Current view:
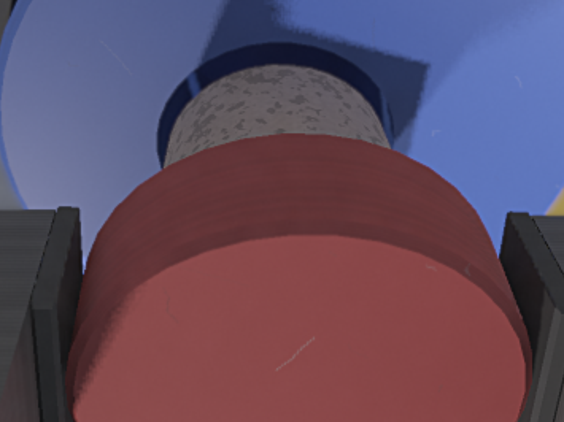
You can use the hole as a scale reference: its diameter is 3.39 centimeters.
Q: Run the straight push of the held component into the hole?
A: Yes. It's lined up and straight, so slide it straight in.
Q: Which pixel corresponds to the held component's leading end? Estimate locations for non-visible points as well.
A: [276, 157]
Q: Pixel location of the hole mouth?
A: [275, 144]
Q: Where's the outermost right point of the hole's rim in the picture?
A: [394, 134]
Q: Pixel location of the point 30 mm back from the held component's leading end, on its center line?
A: [292, 327]
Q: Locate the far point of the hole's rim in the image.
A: [283, 233]
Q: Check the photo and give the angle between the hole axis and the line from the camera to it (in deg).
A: 37°
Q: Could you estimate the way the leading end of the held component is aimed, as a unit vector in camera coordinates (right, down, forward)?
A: [-0.01, -0.49, 0.87]
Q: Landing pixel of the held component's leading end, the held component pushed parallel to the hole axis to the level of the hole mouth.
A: [275, 144]
